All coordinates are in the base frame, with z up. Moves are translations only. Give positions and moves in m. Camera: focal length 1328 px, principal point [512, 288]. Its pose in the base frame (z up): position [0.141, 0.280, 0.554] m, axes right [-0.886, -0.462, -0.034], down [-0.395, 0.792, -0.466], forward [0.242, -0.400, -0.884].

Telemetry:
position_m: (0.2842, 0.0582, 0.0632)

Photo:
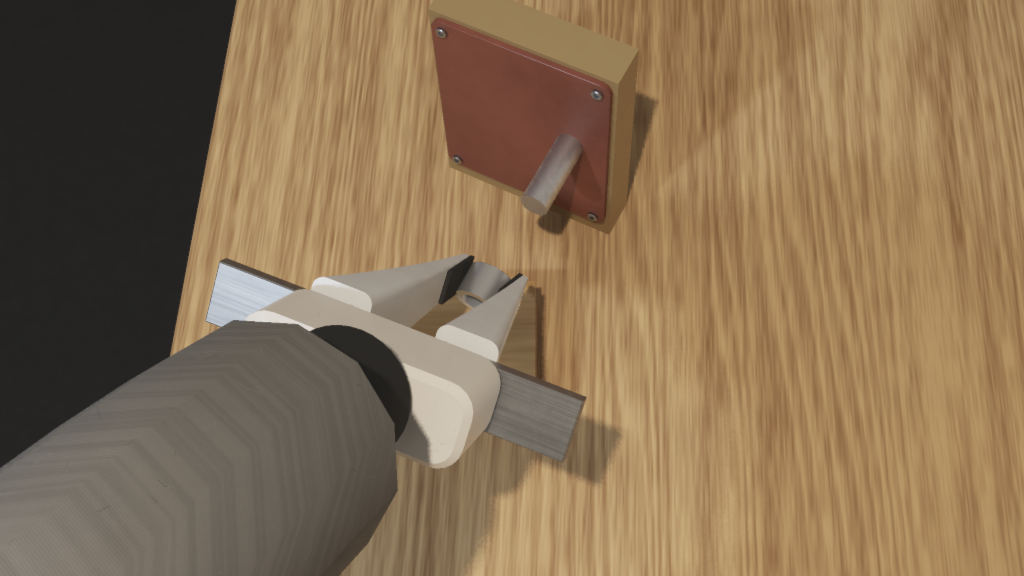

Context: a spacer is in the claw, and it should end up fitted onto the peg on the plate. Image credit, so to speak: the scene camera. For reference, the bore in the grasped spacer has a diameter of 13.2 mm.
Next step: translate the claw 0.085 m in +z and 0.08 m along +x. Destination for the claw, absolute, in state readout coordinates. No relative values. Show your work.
Now at (0.2842, 0.0582, 0.0632)
Move by (0.0800, 0.0000, 0.0850)
x: 0.2842 + 0.0800 = 0.3642
y: 0.0582 + 0.0000 = 0.0582
z: 0.0632 + 0.0850 = 0.1482
Final answer: (0.3642, 0.0582, 0.1482)

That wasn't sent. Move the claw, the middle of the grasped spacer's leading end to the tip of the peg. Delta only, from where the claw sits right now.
(0.0002, -0.0373, 0.0001)
